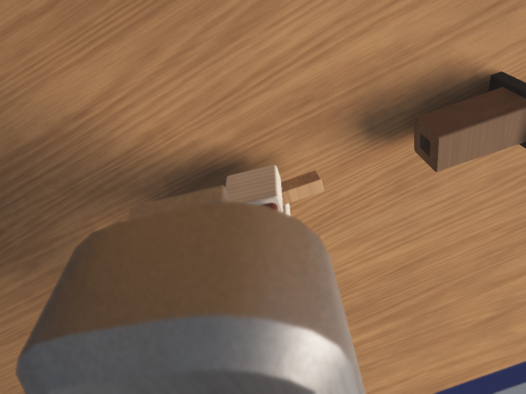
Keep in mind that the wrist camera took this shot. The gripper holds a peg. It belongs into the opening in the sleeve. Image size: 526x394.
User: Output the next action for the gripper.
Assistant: It's lined up and straight, so slide it straight in.
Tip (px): (320, 180)
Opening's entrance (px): (424, 144)
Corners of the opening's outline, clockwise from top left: (420, 132), (430, 141), (429, 157), (419, 147)
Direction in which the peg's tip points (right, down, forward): [0.94, -0.33, -0.06]
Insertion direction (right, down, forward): [0.94, -0.33, -0.06]
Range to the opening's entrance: 17.7 cm
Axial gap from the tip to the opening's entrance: 50.6 mm
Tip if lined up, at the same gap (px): (320, 180)
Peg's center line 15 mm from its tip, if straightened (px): (290, 190)
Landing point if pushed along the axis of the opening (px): (424, 144)
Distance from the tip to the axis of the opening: 0.4 mm
